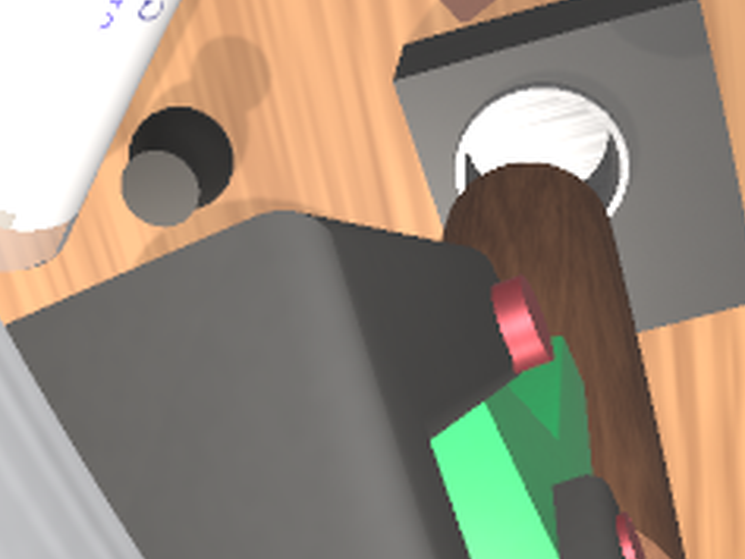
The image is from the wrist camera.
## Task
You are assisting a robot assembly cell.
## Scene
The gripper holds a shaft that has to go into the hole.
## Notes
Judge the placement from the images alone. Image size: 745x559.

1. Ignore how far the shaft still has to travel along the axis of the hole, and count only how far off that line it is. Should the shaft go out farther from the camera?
Yes
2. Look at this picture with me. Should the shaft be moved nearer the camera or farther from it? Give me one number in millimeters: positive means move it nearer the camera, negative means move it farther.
-1.1 mm
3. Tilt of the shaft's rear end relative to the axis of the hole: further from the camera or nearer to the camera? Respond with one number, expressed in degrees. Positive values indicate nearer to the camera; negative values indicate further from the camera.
7
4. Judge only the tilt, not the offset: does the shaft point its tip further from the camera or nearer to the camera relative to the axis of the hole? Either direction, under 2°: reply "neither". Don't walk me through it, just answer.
Further
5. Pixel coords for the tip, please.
(528, 243)
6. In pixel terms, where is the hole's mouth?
(542, 171)
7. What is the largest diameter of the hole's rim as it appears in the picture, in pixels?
157
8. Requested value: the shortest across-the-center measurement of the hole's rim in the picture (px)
144
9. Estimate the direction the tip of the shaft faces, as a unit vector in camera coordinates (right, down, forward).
[0.07, -0.32, 0.95]
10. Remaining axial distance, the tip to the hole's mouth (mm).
34.7 mm
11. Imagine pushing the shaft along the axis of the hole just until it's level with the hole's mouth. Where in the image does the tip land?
(522, 168)
